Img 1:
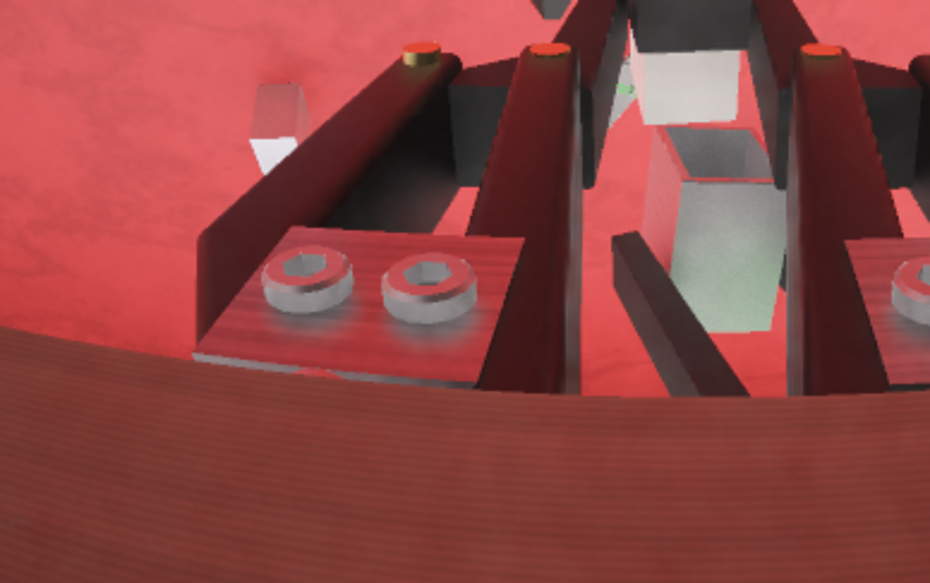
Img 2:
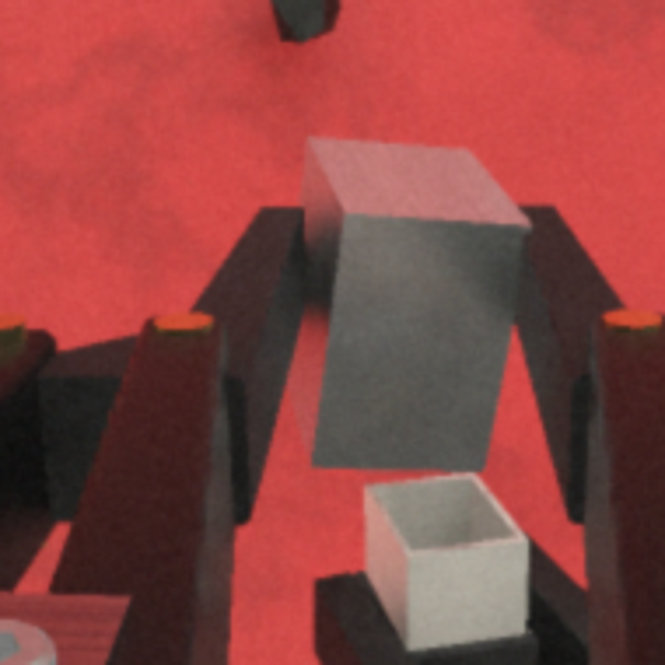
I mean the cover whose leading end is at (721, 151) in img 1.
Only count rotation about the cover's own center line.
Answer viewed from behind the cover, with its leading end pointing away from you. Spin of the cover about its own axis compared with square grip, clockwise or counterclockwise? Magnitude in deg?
Counterclockwise, 12 degrees

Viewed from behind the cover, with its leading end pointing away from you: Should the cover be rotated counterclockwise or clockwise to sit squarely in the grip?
Clockwise

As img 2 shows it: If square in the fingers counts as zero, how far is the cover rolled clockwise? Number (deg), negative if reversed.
-12
